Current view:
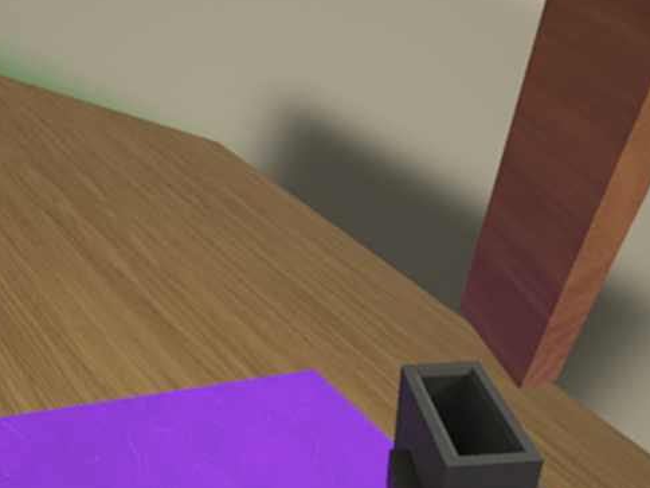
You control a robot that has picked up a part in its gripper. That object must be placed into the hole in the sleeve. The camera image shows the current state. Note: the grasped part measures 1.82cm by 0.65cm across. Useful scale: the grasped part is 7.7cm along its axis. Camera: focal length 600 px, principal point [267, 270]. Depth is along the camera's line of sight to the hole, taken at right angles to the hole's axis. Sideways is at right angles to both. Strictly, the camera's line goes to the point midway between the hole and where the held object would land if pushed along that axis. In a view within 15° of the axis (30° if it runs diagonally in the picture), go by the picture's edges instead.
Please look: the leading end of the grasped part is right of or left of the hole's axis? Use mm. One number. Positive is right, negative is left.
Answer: 4.5

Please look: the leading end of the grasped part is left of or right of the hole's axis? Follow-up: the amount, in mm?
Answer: right, 4.5 mm

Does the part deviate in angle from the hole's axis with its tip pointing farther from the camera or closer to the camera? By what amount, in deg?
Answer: farther, 14.7 deg

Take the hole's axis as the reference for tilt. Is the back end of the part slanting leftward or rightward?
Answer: It slants rightward.

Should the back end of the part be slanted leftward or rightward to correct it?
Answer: It should be slanted leftward.

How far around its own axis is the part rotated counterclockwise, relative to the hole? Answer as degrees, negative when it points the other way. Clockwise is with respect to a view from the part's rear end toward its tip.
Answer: 12.6

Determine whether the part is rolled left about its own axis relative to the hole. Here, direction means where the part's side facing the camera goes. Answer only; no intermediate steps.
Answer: no
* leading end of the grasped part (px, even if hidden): [503, 344]
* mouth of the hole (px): [464, 407]
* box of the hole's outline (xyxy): [419, 370, 518, 452]
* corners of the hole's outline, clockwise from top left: [419, 372], [469, 370], [518, 448], [458, 452]
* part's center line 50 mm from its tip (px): [613, 49]
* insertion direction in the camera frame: [0.02, 0.89, 0.45]
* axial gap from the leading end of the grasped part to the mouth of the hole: 14.0 mm
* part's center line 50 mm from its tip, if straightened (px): [563, 21]
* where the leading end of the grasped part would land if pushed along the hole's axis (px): [491, 410]
